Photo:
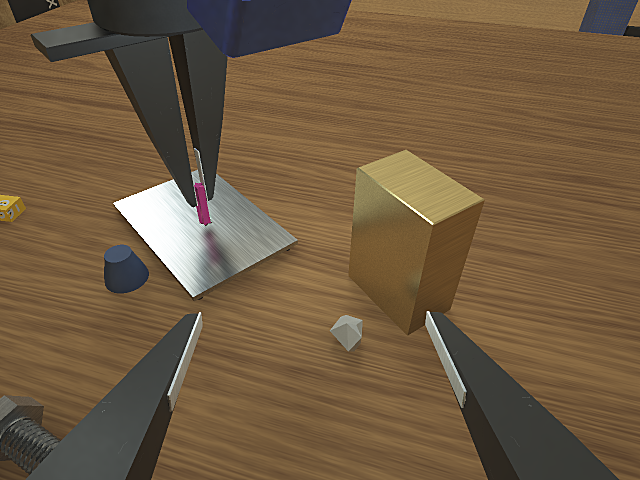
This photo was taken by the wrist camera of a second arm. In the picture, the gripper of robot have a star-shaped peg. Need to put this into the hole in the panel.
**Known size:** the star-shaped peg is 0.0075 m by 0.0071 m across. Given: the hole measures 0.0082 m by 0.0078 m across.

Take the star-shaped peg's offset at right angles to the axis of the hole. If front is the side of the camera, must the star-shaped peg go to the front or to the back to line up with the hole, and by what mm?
To the back, 5.2 mm.
